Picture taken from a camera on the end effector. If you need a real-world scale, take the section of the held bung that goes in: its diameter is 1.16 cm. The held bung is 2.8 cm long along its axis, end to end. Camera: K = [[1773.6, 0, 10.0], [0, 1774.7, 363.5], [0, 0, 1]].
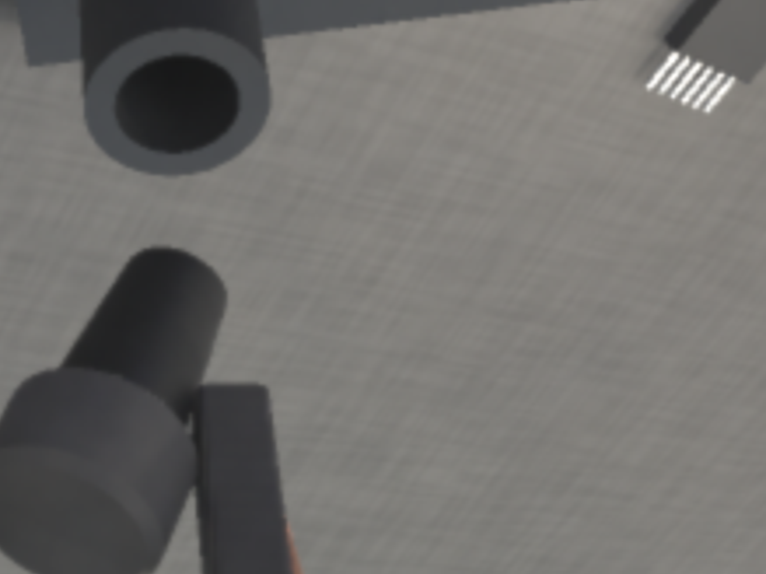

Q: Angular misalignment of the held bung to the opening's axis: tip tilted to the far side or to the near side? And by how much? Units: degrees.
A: far side, 3.7 degrees
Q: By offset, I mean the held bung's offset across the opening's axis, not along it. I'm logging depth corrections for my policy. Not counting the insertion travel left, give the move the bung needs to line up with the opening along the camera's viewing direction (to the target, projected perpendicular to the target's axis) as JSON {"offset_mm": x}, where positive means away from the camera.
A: {"offset_mm": -3}
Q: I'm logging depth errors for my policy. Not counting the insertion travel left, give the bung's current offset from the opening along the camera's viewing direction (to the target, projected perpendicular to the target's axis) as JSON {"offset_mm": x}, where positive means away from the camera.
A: {"offset_mm": 3}
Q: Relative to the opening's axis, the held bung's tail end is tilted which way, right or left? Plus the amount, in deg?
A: left, 21.4 degrees
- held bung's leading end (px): [174, 289]
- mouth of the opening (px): [177, 105]
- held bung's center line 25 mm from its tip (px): [75, 497]
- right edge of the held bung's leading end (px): [227, 297]
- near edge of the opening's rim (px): [172, 55]
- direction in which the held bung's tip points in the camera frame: [0.37, -0.68, 0.64]
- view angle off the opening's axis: 39.2 degrees
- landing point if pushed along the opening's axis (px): [160, 129]
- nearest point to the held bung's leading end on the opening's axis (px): [193, 265]
